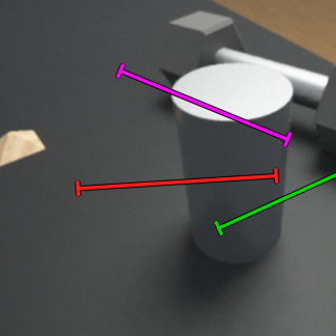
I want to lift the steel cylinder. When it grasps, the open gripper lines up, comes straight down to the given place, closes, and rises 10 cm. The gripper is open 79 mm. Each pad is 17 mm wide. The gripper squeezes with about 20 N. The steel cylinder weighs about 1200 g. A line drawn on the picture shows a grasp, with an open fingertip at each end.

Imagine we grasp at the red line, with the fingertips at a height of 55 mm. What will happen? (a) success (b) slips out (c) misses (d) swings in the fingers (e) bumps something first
e
